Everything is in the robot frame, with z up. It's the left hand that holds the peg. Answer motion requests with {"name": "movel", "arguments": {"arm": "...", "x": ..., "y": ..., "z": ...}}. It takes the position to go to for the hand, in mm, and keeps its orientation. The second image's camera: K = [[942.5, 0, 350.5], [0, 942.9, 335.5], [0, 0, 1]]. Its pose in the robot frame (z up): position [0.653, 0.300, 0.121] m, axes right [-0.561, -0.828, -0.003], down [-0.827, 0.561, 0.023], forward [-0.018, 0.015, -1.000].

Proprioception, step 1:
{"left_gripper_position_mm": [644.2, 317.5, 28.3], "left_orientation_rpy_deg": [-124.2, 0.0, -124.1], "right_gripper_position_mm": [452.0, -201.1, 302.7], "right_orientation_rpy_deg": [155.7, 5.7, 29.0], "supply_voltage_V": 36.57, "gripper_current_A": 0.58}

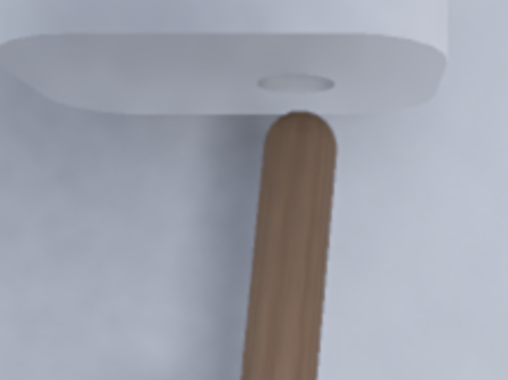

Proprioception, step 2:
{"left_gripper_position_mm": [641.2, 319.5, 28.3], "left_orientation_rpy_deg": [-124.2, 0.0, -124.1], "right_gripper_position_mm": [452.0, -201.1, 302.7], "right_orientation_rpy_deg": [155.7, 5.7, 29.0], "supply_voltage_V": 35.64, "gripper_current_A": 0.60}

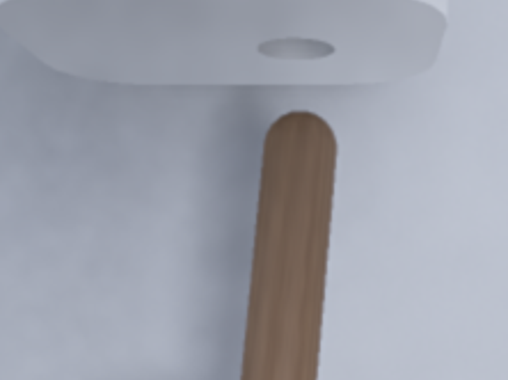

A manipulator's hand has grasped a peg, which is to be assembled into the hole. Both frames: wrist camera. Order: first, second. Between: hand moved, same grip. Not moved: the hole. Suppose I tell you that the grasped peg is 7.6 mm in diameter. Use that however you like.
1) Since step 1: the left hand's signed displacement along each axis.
[-3.0, 2.0, 0.0]
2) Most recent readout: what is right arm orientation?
[155.7, 5.7, 29.0]
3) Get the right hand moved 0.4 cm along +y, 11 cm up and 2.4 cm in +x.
{"name": "movel", "arguments": {"arm": "right", "x": 476.0, "y": -197.1, "z": 412.7}}
